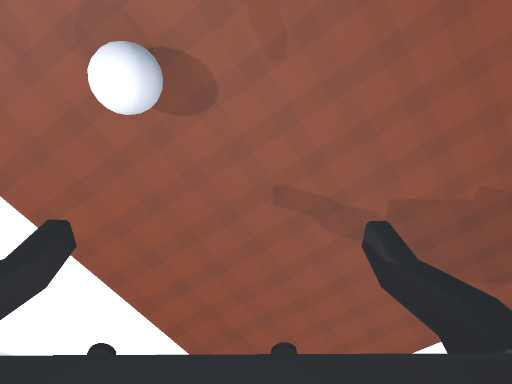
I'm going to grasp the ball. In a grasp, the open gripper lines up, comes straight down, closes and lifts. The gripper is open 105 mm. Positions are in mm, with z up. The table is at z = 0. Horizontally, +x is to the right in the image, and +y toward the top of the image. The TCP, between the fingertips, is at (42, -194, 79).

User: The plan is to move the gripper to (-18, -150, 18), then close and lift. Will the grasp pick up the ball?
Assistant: Yes

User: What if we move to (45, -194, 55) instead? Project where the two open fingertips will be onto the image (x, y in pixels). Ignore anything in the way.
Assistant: (106, 200) and (354, 202)

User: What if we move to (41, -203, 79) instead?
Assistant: (77, 252) and (358, 253)
